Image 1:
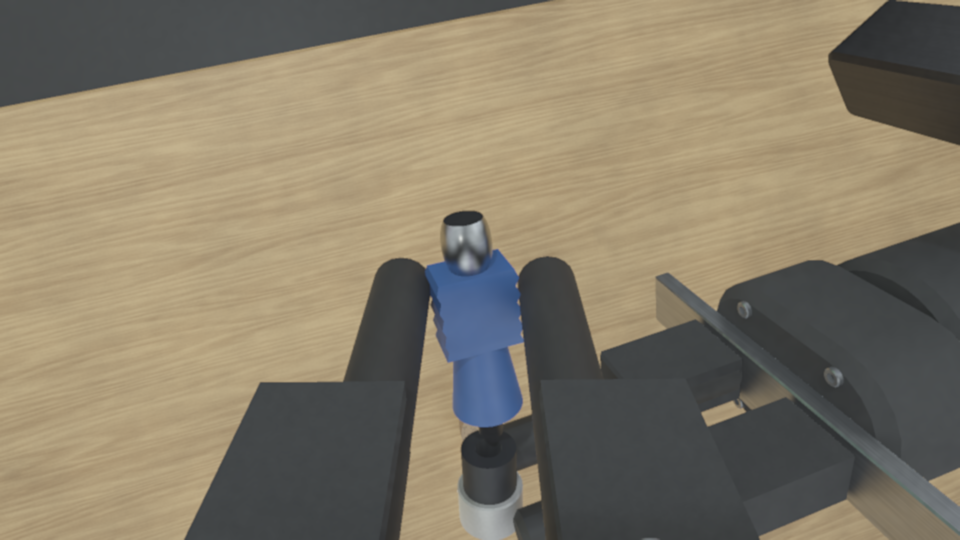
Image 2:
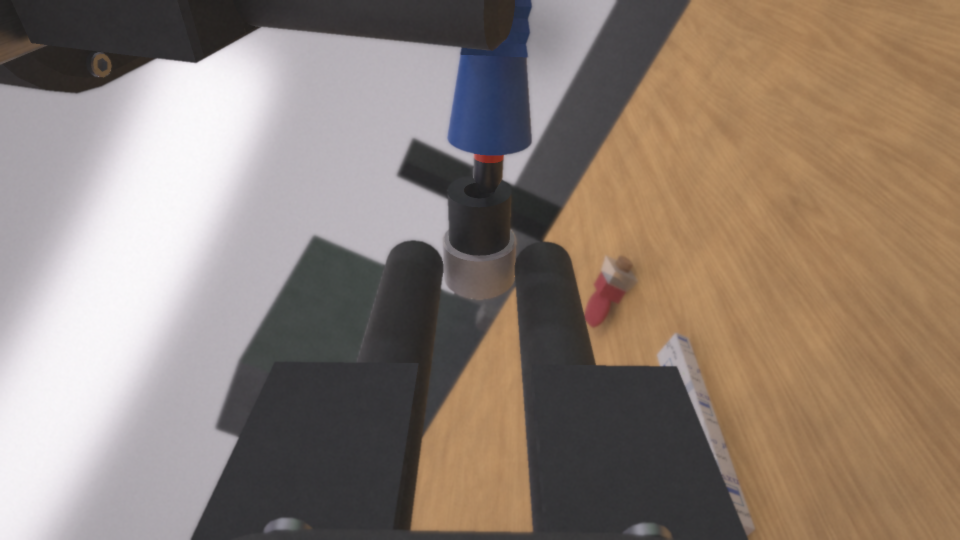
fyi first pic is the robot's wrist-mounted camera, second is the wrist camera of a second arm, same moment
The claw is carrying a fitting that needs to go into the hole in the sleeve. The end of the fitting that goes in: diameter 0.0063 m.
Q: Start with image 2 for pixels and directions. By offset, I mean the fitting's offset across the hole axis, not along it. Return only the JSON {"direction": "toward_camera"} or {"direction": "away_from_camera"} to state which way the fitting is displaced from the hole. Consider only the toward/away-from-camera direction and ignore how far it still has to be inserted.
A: {"direction": "toward_camera"}

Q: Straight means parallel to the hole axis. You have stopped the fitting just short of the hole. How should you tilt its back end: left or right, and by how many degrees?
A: Left, 2°

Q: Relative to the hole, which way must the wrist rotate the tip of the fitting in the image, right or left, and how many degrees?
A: Right, 2 degrees

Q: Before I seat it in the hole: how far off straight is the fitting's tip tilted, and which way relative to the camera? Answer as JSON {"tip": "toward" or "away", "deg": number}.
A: {"tip": "toward", "deg": 4}

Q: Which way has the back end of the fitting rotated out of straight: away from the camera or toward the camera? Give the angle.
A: Away from the camera, 4°

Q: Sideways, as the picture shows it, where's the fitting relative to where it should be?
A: Too far right

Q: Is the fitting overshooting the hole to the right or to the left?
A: right
